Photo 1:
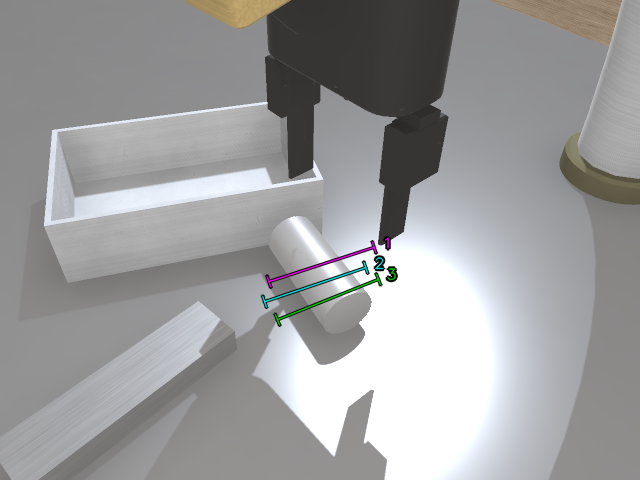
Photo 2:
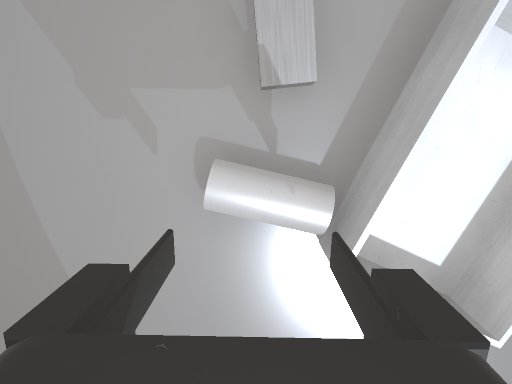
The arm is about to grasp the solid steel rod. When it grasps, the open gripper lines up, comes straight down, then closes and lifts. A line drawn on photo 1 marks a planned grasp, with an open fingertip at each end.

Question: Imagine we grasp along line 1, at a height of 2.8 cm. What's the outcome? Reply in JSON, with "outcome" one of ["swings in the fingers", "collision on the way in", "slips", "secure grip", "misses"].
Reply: {"outcome": "slips"}

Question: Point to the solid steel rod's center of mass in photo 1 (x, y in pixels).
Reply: [317, 272]
